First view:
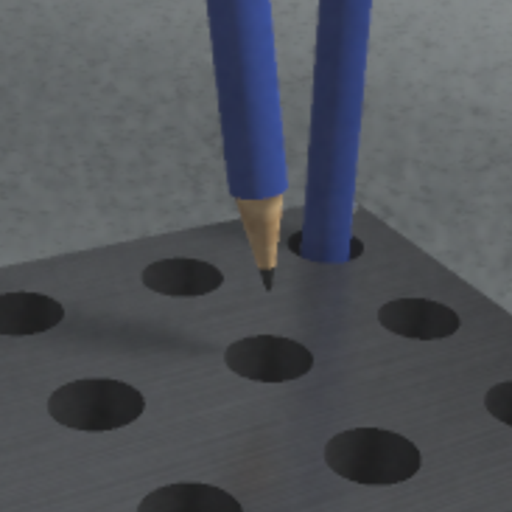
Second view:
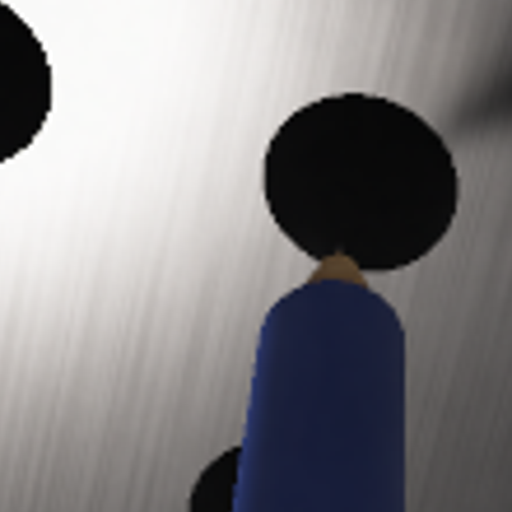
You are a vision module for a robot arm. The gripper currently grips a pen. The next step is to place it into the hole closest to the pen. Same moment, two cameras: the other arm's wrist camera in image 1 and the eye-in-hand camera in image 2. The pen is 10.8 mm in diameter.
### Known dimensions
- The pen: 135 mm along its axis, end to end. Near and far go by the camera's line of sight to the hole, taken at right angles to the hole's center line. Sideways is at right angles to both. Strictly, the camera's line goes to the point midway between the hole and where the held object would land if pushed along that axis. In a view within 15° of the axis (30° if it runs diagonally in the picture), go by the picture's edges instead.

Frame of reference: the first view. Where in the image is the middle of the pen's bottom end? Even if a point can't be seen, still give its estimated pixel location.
(268, 289)
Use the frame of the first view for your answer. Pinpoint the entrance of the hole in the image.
(268, 358)
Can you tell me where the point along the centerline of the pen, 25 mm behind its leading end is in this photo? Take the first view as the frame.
(255, 161)
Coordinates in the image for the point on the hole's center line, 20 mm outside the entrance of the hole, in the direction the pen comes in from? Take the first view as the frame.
(274, 264)
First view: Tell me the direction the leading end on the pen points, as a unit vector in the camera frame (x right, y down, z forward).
[0.06, 0.88, 0.47]
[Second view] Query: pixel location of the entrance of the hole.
(360, 184)
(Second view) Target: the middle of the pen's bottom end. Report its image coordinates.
(340, 251)
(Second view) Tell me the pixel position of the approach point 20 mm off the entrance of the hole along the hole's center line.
(316, 280)
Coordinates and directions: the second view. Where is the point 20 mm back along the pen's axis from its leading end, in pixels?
(332, 347)
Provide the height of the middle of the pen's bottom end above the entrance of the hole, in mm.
14.5
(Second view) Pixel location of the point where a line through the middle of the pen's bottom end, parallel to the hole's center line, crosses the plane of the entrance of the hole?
(370, 183)
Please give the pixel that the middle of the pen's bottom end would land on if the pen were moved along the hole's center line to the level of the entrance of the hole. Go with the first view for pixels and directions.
(265, 356)
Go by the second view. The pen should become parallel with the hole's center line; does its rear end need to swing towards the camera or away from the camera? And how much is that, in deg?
6° away
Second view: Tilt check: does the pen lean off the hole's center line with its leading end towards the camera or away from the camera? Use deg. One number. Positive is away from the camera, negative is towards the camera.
6
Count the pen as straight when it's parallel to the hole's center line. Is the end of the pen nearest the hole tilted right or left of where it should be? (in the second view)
left
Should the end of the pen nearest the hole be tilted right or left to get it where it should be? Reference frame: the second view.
right
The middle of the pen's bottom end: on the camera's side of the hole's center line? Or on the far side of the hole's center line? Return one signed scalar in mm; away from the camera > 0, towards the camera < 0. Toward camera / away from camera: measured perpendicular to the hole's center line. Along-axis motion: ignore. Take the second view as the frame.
-0.5
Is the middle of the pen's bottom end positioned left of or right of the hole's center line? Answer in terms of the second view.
right
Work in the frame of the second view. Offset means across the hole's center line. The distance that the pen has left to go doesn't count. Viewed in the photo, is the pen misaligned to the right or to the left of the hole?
Right
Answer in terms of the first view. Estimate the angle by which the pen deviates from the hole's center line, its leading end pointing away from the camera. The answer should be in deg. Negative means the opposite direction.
-4
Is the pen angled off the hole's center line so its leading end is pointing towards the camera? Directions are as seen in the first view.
yes
